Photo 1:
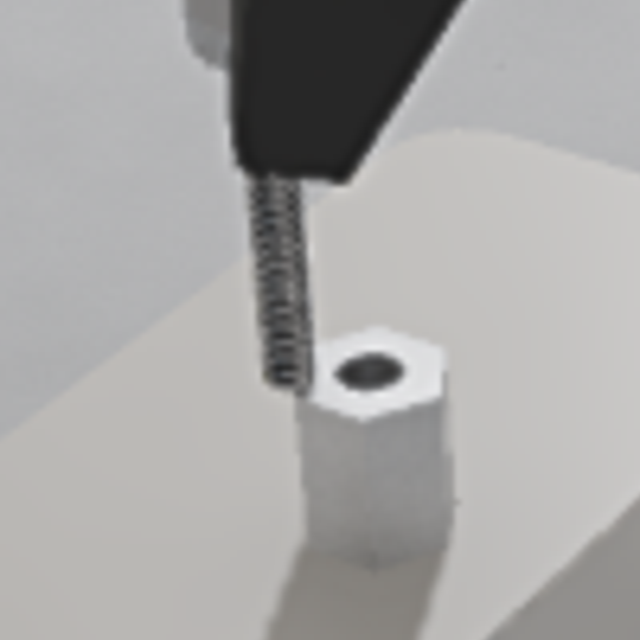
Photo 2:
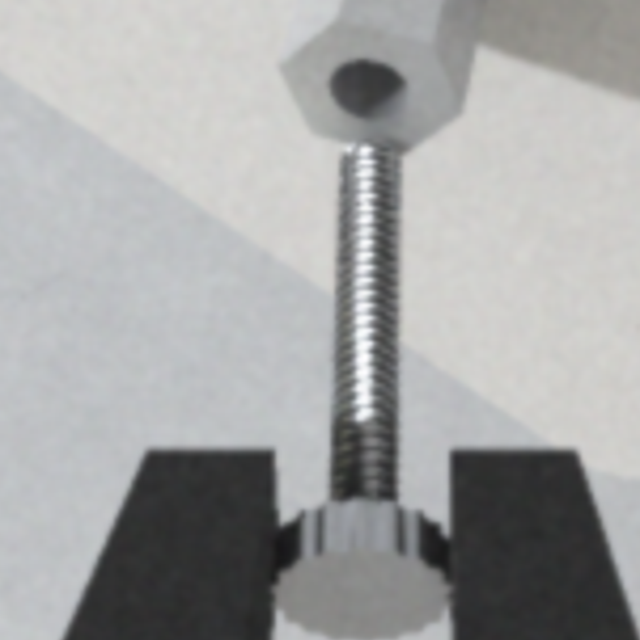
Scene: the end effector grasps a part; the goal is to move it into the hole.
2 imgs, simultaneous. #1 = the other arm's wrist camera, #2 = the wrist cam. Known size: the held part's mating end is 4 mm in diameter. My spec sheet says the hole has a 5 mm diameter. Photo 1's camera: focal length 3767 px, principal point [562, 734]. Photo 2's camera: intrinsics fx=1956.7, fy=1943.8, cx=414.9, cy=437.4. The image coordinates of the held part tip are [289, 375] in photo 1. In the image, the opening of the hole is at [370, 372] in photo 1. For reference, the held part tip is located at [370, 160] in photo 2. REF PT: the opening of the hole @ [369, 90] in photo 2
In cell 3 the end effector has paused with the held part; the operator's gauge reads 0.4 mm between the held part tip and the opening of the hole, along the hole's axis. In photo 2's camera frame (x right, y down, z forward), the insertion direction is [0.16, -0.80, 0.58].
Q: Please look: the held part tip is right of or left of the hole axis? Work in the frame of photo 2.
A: Right

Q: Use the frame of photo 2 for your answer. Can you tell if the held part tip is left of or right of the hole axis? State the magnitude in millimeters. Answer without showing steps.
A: 1.0 mm right

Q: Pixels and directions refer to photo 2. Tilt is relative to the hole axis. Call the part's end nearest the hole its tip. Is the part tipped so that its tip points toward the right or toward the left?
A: Its tip points toward the left.

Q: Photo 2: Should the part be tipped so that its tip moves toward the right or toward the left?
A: Its tip should move toward the right.

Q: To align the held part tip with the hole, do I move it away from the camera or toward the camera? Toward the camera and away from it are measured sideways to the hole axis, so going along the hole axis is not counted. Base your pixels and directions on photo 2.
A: Toward
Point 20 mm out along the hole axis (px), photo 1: [350, 114]
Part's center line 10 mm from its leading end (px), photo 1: [280, 263]
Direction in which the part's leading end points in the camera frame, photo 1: [0.01, 0.67, 0.74]
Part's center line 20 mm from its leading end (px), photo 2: [365, 415]
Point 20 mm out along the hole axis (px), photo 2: [305, 345]
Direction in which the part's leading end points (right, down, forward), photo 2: [0.00, -0.81, 0.59]
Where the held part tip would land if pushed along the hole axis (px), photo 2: [371, 155]
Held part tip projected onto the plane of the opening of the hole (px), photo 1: [290, 380]

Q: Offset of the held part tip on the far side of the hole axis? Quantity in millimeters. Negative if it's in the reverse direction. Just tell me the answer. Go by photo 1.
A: -0.2
